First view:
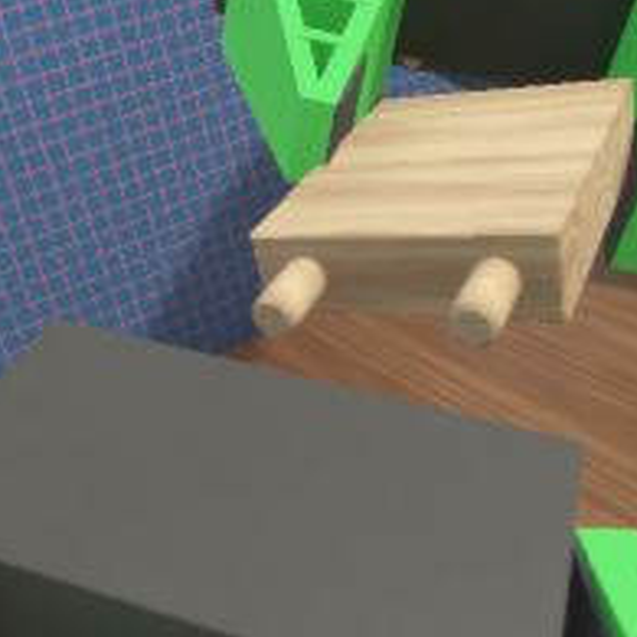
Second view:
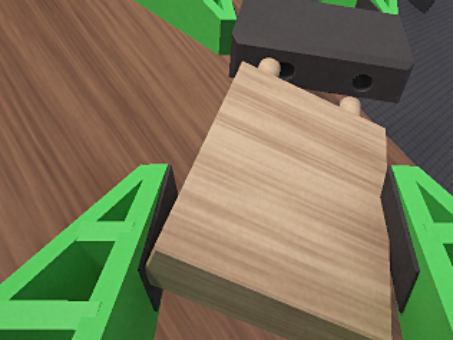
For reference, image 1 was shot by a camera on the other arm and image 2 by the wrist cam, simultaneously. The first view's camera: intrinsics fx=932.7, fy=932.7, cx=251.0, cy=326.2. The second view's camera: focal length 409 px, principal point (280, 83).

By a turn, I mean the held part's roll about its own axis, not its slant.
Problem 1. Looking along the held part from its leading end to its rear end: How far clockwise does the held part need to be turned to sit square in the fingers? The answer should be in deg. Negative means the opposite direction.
23
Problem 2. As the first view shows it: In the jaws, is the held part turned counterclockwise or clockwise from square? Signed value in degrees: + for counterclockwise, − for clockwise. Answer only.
23
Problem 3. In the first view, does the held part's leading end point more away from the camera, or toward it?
Toward
